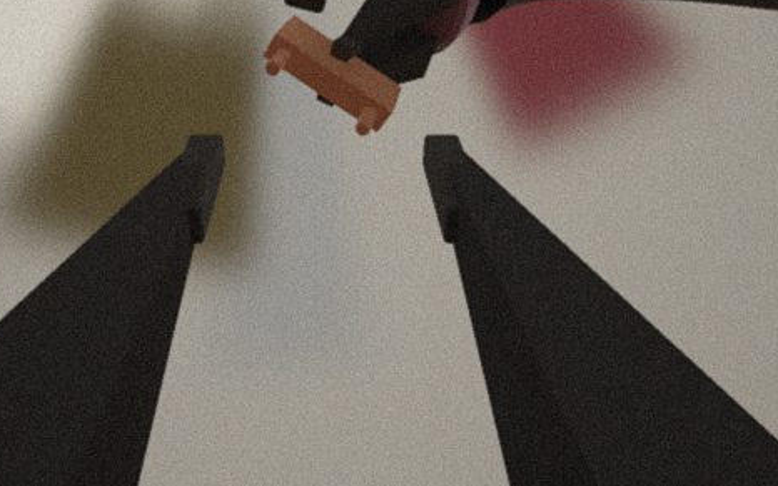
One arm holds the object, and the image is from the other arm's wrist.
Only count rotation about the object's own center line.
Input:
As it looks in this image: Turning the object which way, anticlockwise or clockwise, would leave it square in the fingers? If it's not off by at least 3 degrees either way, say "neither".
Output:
anticlockwise
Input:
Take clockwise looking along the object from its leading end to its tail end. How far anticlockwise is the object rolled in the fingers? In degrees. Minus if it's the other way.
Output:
-15
